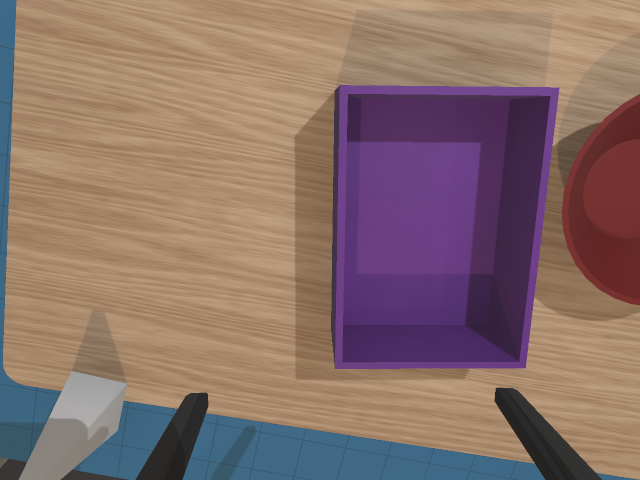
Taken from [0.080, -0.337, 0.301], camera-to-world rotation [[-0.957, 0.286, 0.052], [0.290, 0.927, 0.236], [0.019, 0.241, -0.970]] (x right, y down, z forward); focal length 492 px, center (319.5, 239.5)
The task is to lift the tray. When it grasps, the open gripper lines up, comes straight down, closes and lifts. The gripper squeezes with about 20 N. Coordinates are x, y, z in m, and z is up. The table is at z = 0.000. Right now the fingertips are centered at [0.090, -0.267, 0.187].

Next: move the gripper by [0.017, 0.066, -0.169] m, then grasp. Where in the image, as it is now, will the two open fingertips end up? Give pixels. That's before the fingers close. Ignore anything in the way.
[273, 345] and [392, 343]

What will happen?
A finger hits the tray on the way in.
